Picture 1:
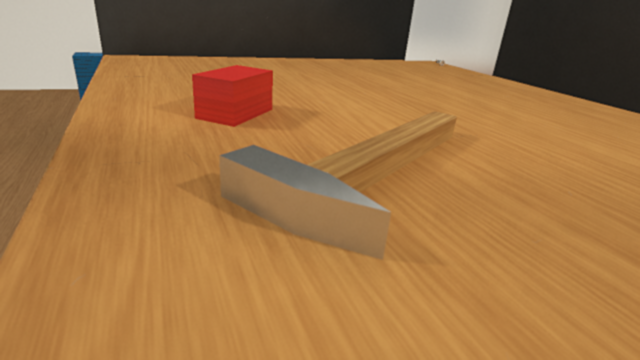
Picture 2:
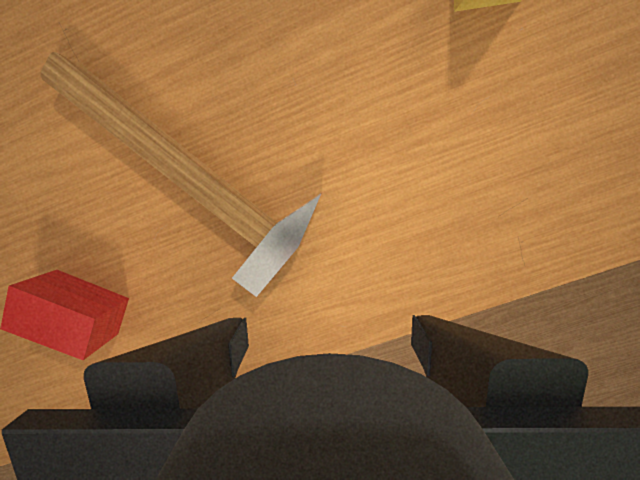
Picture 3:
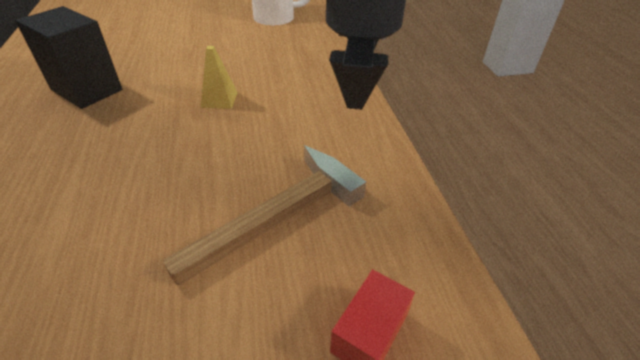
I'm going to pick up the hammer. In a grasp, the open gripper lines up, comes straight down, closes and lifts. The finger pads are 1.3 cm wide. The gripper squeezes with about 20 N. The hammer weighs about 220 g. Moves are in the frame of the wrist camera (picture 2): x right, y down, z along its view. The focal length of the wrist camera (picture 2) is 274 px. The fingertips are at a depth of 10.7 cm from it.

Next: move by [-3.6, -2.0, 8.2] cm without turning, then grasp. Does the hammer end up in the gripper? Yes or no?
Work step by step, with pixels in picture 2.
Open fingertips: [227, 263] and [319, 262]
Their height above the table: 0.8 cm
Way in: clear.
The fingers overlap it by 1.2 cm from their tips.
Width at the pads: 3.6 cm
Once gripped, the pads press on it head-on.
Weight: about 220 g
Center of mass: [264, 237], 1.8 cm horizontally from the middle of where it's gripped
The pads can hold that.
Answer: Yes

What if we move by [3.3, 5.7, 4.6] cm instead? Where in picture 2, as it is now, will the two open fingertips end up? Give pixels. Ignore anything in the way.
[328, 405] and [443, 405]

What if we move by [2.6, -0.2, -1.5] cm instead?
[313, 340] and [505, 338]

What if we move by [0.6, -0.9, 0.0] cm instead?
[263, 309] and [427, 307]

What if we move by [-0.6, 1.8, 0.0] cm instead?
[232, 376] and [395, 375]

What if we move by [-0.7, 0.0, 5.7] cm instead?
[260, 300] and [367, 298]

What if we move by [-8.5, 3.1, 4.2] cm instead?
[112, 362] and [228, 361]

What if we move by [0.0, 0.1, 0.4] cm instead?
[250, 330] and [407, 329]
